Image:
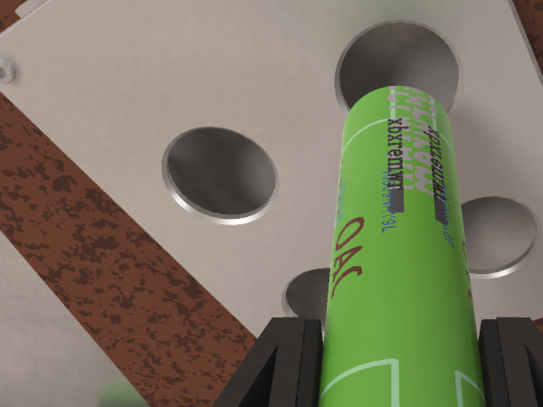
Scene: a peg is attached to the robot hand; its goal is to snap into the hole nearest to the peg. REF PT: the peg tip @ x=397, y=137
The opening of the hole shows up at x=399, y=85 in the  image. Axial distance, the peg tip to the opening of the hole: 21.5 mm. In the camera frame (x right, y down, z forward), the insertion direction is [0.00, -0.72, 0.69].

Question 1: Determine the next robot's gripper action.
It's lined up and straight, so guide it straight in.
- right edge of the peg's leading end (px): x=451, y=135
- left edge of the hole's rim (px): x=339, y=87
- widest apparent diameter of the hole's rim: 121 px
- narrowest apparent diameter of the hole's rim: 114 px
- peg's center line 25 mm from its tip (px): x=398, y=207
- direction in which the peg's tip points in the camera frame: [0.00, -0.72, 0.69]
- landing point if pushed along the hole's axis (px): x=396, y=88
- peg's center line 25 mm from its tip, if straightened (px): x=398, y=207
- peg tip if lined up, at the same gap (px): x=400, y=133
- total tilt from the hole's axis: 0°
